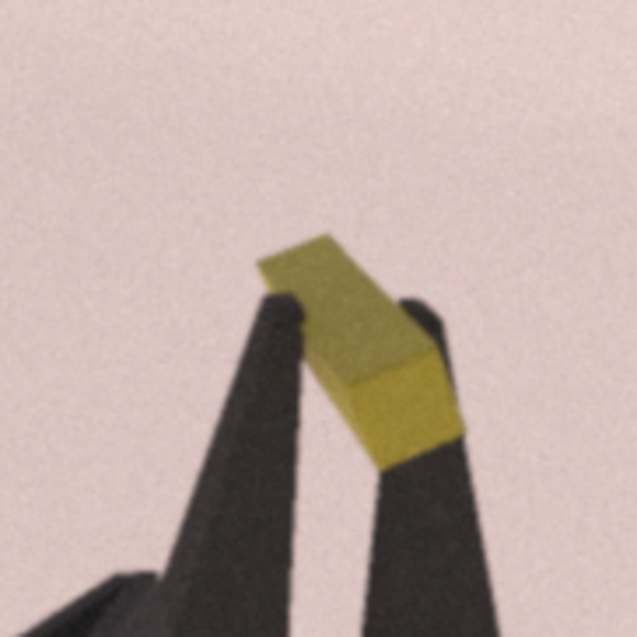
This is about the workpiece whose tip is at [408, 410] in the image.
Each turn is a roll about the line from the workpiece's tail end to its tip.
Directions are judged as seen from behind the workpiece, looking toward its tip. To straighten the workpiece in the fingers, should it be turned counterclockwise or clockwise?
Counterclockwise

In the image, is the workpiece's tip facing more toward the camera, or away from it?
Toward

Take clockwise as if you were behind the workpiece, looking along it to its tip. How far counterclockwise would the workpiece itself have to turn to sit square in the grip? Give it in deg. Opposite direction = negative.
25.5

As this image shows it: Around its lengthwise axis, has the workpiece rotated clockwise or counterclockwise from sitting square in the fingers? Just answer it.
Counterclockwise
